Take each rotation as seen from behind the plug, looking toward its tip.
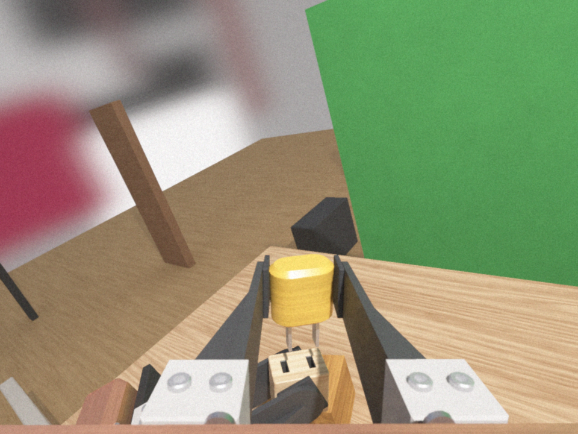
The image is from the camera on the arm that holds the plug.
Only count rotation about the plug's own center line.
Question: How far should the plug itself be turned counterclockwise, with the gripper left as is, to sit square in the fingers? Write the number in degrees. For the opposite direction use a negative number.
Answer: -12
